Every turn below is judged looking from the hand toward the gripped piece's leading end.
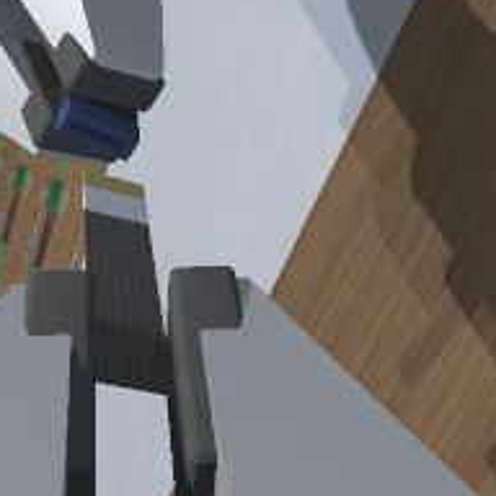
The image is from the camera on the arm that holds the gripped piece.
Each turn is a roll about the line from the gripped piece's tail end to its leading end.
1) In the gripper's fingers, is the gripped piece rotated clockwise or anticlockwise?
clockwise
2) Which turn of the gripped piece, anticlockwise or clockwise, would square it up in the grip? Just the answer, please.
anticlockwise
